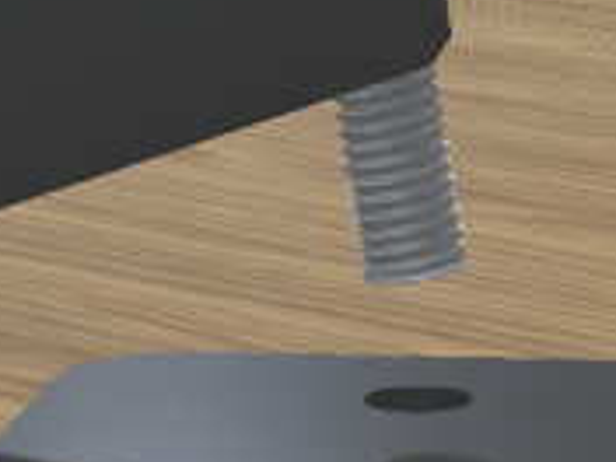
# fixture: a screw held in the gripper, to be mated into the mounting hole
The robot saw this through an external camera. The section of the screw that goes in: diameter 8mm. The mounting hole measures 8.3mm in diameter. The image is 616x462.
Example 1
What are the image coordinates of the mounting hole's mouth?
(418, 399)
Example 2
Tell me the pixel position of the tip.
(415, 272)
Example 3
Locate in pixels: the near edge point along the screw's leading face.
(415, 283)
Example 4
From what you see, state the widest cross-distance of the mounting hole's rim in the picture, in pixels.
112
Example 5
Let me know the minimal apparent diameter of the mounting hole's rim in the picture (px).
26
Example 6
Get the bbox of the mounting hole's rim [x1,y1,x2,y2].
[362, 386, 474, 412]
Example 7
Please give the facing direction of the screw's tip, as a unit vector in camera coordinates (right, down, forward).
[0.17, 0.95, 0.27]
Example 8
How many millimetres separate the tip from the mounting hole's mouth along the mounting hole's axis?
9.4 mm
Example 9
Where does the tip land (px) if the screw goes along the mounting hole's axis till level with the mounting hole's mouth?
(416, 399)
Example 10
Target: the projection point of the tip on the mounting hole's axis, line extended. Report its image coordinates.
(417, 272)
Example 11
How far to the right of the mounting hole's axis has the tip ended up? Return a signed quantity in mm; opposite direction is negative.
-0.1
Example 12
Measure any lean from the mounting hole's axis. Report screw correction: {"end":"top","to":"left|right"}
{"end":"top","to":"right"}
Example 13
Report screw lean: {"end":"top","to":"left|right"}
{"end":"top","to":"left"}
